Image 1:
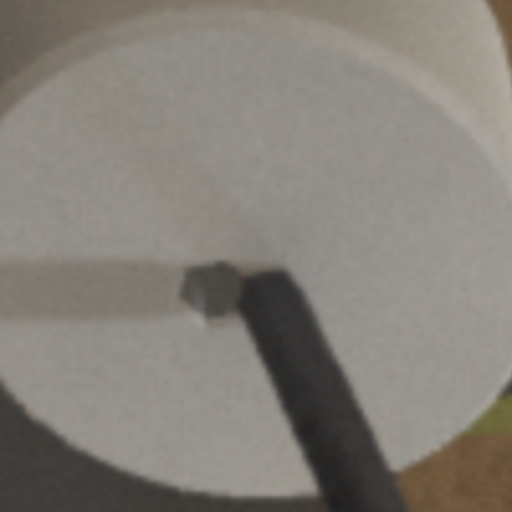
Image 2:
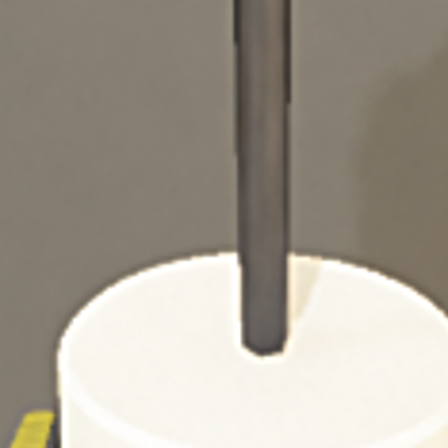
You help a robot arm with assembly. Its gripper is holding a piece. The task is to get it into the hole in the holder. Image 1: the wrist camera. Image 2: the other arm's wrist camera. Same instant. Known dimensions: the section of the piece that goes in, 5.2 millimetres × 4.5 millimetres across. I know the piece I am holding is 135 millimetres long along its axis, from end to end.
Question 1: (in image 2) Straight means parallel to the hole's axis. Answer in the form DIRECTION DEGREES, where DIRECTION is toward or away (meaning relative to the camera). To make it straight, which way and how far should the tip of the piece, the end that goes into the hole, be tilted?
toward 13.6
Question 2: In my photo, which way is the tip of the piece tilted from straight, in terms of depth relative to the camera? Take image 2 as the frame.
Away from the camera
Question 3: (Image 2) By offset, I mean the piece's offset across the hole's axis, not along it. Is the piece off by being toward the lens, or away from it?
Toward the lens, 4 mm.
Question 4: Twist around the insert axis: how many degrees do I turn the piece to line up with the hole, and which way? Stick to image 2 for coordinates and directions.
10.4°, counterclockwise
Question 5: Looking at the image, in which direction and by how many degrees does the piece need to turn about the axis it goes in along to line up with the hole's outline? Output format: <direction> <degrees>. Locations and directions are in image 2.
counterclockwise 10.4
